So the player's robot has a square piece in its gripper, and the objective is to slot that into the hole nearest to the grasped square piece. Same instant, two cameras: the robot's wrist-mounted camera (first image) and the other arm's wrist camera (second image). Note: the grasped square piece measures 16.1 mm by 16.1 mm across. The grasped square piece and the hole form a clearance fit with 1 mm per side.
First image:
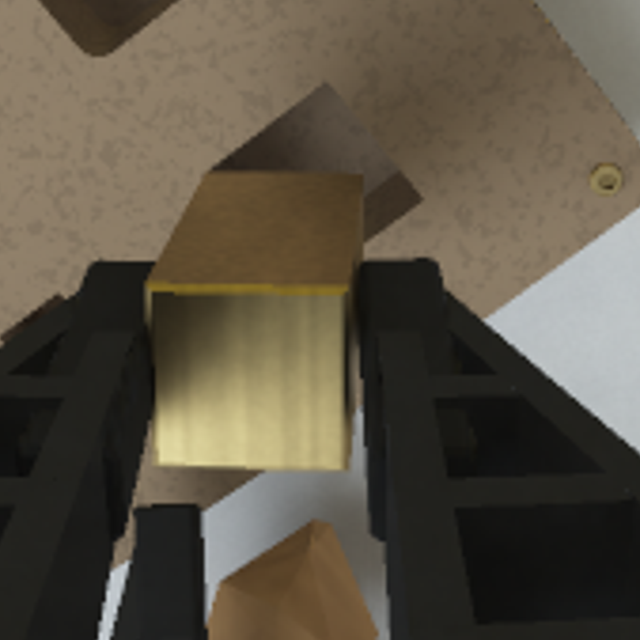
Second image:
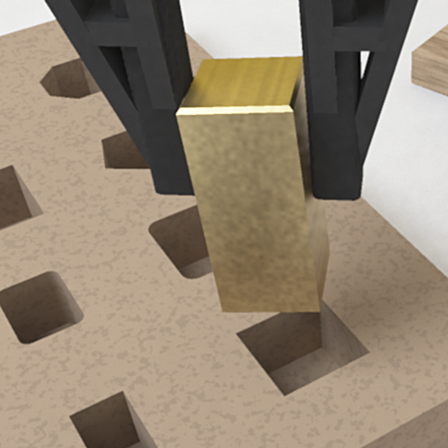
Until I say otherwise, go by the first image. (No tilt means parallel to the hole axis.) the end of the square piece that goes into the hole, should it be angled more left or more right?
left
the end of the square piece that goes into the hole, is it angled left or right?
right
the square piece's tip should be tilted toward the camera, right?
yes
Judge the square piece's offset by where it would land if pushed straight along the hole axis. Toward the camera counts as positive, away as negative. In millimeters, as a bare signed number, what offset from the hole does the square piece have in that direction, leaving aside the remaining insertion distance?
-1.0
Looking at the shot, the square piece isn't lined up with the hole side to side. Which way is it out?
Left
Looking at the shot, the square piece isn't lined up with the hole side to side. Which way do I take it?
Right
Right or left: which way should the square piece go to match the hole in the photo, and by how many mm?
Right, 2.8 mm
